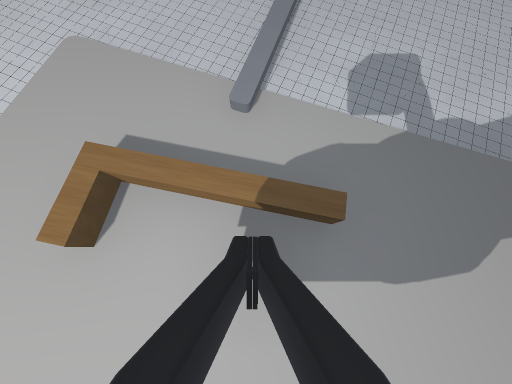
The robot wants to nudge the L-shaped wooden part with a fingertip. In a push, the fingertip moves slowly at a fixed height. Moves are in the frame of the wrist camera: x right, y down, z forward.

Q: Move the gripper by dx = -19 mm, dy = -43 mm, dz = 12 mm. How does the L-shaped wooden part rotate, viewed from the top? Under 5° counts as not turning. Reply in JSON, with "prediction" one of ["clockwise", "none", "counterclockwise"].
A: {"prediction": "counterclockwise"}

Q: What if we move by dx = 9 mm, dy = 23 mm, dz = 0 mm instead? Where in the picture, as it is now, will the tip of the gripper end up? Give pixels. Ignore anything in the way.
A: (269, 292)
